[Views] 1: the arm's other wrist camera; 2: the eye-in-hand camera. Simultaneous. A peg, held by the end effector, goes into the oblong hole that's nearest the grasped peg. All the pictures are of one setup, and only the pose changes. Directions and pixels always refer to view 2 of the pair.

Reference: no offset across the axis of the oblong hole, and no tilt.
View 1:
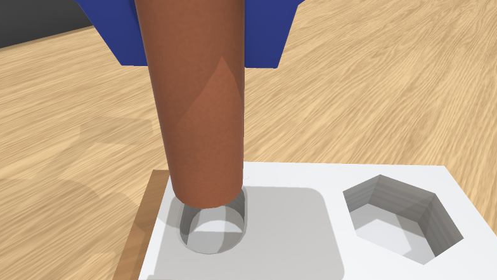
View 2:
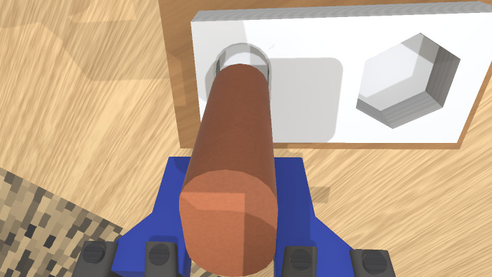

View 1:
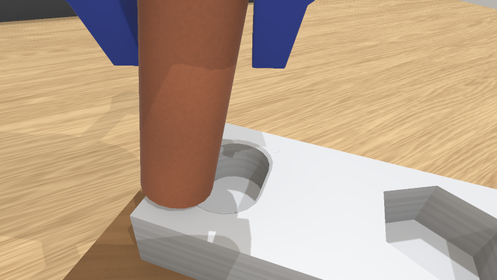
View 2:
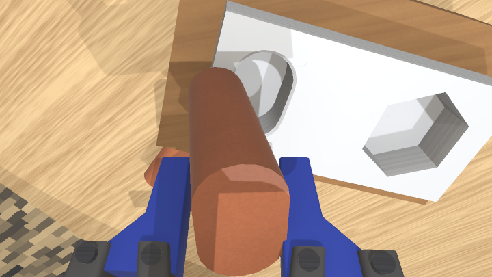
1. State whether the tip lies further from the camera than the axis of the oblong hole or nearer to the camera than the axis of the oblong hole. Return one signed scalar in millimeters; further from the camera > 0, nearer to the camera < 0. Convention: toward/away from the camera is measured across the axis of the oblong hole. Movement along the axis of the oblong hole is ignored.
2.9
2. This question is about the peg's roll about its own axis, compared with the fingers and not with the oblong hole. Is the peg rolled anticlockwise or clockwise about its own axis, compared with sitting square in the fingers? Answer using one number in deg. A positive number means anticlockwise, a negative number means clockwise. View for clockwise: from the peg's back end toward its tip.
0
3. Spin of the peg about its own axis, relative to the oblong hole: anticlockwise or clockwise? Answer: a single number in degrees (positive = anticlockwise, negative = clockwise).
17
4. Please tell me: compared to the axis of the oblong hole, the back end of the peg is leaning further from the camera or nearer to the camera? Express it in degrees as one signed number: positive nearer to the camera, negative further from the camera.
1

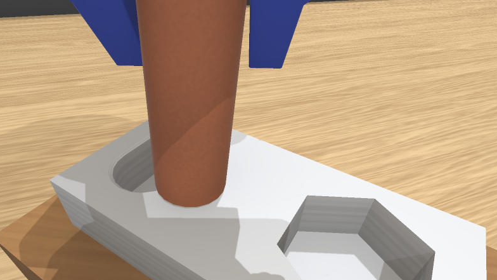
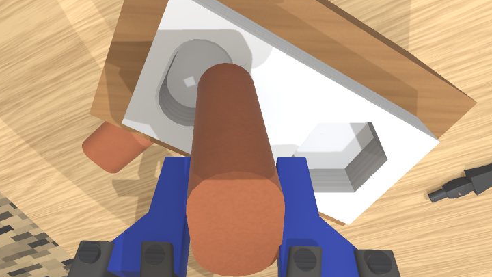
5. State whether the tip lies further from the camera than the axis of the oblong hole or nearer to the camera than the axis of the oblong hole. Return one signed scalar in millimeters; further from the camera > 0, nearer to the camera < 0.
3.6
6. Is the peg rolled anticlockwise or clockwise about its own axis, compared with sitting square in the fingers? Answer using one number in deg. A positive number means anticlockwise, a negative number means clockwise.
0
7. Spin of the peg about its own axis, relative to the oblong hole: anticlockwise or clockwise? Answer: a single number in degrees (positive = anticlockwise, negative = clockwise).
30
